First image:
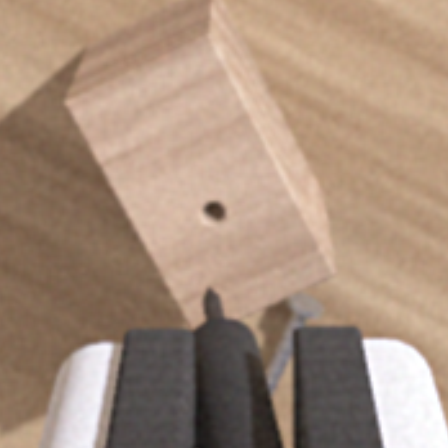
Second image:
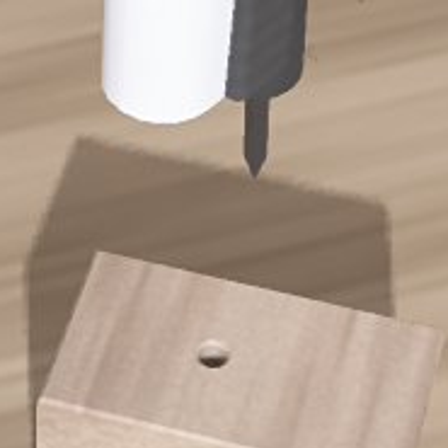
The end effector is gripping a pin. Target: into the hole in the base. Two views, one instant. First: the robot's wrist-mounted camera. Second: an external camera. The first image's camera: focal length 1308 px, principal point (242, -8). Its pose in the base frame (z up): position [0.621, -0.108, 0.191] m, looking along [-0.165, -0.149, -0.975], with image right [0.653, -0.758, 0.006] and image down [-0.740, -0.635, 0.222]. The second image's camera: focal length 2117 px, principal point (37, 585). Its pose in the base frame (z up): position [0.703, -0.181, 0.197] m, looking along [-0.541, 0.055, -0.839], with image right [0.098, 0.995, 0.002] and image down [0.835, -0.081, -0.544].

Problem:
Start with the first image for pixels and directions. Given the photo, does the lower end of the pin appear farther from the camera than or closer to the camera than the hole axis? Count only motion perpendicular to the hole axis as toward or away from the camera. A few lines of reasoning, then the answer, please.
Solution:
The first image: tip at (209, 288), hole at (213, 213)
The second image: tip at (254, 177), hole at (212, 354)
Let g be the gap along the axis, d the offset away from the first image's camera, and s the offset to the right in the first image
s ≈ -0.1 mm
In the first image it looks 8.2 mm out along the axis: 0.38 g + 0.92 d = 8.2
In the second image it looks 16.2 mm out along the axis: 0.64 g + 0.48 d - 0.6 s = 16.2
Solving: g = 26.9 mm, d = -2.2 mm
=> closer

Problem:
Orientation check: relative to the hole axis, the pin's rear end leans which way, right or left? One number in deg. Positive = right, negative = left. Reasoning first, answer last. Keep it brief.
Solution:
Tip at (209, 288)
30 mm back along its center line: (237, 436)
If it were straight, that would be at (202, 437)
The difference has a component of 34.7 px right
At about 11.25 px/mm, that's 34.7 / 11.25 = 3.1 mm
Its rear end leans asin(3.1 / 30) = 6° that way, so its tip points left
=> 6
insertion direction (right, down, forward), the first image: [-0.01, -0.22, 0.97]
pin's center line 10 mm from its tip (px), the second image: (257, 102)
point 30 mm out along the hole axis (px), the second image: (236, 141)
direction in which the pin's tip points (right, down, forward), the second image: [0.07, 0.48, 0.88]
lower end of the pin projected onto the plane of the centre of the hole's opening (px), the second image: (231, 367)
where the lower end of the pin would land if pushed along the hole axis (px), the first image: (213, 196)

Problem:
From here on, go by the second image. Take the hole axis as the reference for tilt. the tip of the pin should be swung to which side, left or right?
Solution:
left

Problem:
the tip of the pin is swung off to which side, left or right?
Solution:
right
